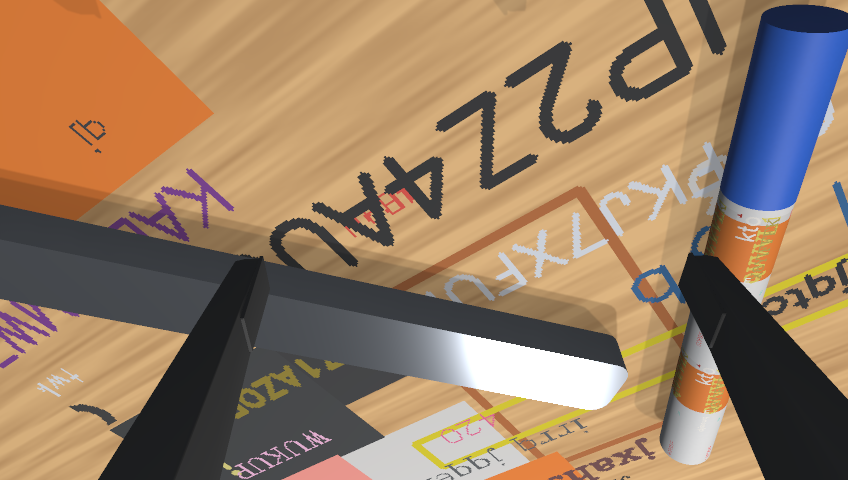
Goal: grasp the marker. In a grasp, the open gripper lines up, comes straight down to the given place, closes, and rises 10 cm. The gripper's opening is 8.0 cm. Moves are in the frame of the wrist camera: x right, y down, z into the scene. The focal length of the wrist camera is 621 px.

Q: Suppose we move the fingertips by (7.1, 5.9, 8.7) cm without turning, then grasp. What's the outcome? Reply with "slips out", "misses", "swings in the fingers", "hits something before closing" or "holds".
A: holds
